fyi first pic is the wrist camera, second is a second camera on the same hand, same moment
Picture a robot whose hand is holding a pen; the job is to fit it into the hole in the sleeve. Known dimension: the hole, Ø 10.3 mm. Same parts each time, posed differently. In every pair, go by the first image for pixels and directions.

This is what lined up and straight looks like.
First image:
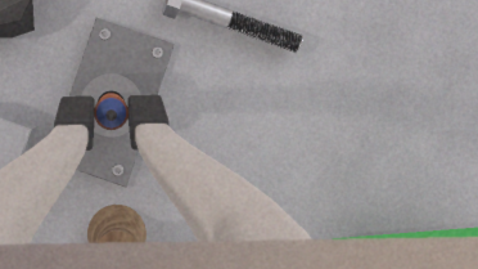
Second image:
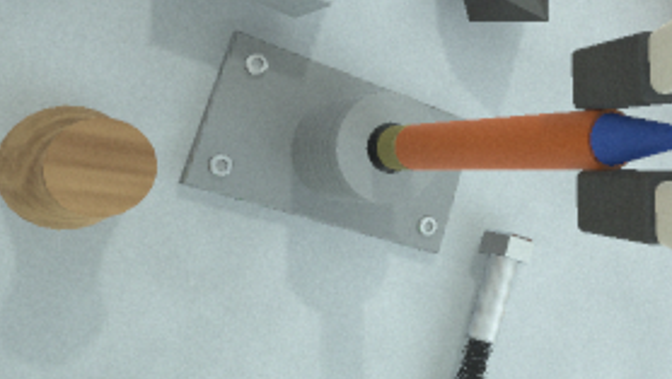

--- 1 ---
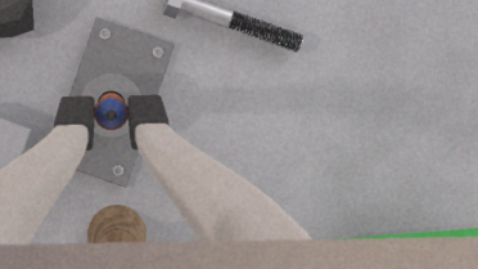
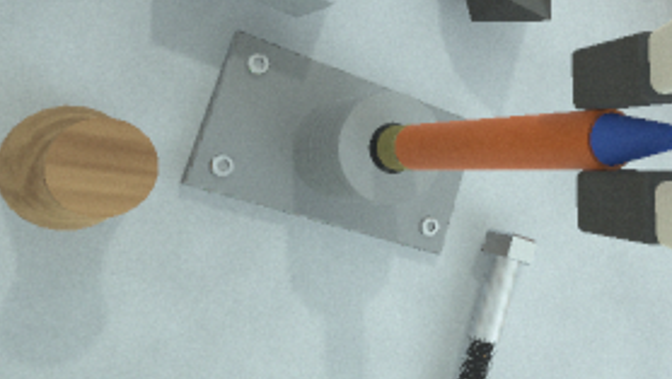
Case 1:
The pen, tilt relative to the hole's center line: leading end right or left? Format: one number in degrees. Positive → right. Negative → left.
0
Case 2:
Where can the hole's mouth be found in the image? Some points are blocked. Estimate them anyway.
(111, 105)
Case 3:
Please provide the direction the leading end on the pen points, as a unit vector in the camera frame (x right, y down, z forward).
[0.01, 0.07, 1.00]
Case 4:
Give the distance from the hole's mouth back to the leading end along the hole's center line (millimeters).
1.1 mm

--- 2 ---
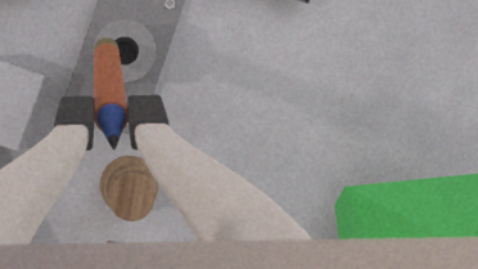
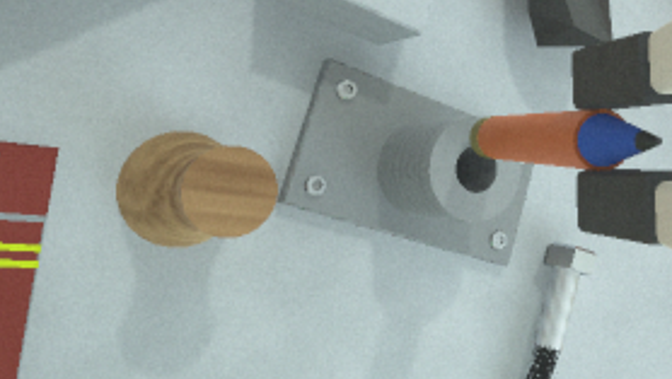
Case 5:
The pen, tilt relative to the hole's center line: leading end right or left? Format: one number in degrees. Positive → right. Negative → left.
-2
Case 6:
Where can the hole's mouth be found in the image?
(124, 50)
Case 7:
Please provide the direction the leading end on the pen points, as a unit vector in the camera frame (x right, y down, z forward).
[-0.02, -0.24, 0.97]
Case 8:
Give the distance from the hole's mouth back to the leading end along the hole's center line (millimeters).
4.7 mm
